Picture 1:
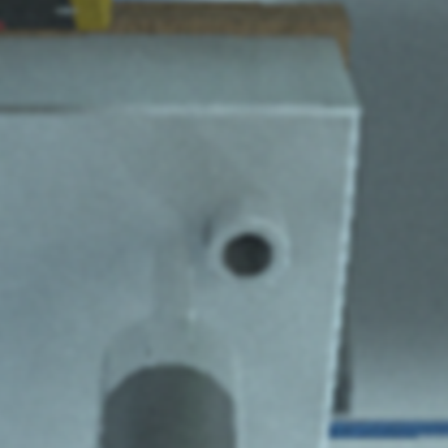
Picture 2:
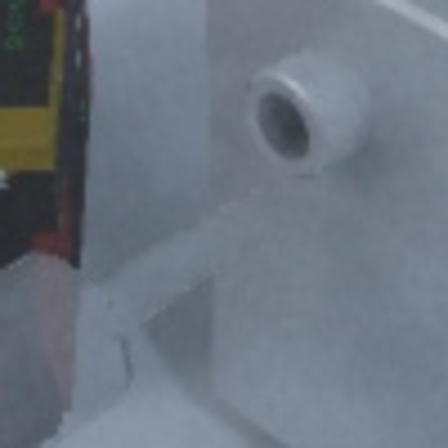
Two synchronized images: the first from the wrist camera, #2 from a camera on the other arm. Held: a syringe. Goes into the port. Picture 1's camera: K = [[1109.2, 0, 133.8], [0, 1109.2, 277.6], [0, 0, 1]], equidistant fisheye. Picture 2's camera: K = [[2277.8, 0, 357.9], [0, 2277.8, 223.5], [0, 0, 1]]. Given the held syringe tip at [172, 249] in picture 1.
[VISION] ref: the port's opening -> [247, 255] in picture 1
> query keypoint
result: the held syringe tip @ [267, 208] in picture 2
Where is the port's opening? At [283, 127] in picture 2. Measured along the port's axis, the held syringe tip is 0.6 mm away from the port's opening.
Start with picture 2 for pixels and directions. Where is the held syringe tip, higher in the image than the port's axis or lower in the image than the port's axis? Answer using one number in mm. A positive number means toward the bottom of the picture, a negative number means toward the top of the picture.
5.4
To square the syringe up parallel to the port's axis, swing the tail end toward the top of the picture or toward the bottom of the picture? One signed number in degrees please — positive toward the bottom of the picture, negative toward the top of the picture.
-1
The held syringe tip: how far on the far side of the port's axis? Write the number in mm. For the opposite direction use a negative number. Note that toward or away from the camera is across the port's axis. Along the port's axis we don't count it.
7.3
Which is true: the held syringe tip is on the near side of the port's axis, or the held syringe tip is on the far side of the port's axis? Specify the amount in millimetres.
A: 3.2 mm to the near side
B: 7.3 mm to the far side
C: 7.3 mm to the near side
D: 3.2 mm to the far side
B
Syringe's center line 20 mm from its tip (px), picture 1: [170, 354]
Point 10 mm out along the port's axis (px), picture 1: [252, 302]
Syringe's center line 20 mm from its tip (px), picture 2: [97, 314]
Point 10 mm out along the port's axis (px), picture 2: [195, 175]
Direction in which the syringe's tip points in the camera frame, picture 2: [0.67, -0.44, 0.59]
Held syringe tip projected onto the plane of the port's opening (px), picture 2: [272, 205]
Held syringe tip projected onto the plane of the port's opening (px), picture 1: [172, 246]
